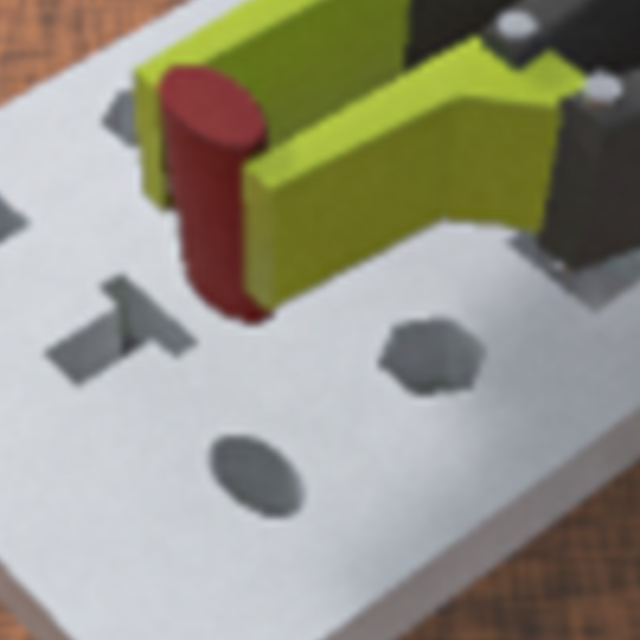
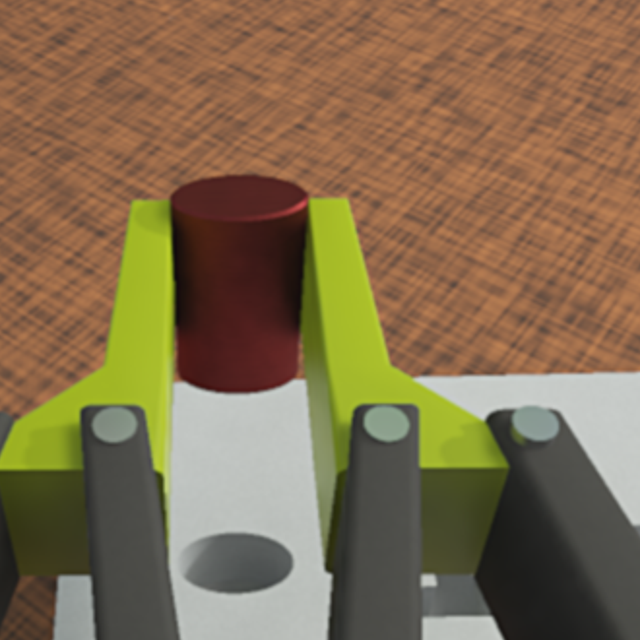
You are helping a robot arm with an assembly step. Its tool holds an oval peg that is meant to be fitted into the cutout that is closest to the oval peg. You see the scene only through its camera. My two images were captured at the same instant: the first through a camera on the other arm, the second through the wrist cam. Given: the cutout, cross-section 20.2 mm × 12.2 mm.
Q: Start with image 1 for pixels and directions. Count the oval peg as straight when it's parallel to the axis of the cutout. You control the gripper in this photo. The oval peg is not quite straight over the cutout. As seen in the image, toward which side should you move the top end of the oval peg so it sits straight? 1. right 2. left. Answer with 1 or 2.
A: 1
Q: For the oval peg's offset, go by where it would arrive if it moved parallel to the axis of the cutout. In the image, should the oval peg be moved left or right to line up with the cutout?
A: Right
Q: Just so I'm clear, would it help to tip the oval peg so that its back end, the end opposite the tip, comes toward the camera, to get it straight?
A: No
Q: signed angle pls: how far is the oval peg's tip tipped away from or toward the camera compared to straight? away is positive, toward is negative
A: +1.8°
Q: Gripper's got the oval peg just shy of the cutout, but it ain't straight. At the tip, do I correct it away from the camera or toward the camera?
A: Toward
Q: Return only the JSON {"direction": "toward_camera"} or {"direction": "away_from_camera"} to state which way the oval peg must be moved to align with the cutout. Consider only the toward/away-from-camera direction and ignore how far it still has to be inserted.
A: {"direction": "away_from_camera"}
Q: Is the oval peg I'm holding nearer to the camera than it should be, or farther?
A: It's nearer than it should be.
